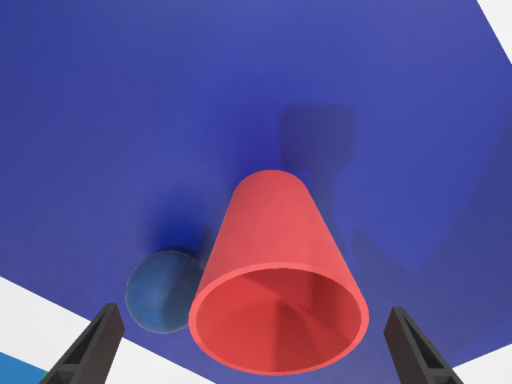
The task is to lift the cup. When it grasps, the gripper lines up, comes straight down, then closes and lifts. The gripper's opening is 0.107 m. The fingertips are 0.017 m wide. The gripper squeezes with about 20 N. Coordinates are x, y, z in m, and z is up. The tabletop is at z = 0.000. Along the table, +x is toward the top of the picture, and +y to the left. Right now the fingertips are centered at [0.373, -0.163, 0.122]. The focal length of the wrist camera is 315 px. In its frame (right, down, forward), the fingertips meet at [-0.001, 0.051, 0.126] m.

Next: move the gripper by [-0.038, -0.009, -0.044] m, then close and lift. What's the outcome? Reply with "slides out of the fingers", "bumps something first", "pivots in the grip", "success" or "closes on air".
success
